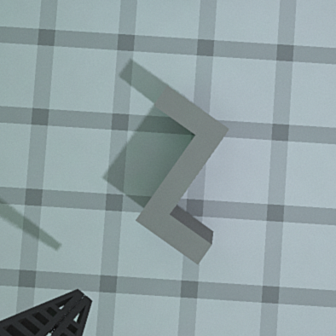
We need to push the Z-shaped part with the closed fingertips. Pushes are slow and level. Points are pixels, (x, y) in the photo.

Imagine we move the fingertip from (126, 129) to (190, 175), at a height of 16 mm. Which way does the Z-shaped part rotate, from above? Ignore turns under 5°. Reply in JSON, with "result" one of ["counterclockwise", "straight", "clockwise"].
{"result": "straight"}
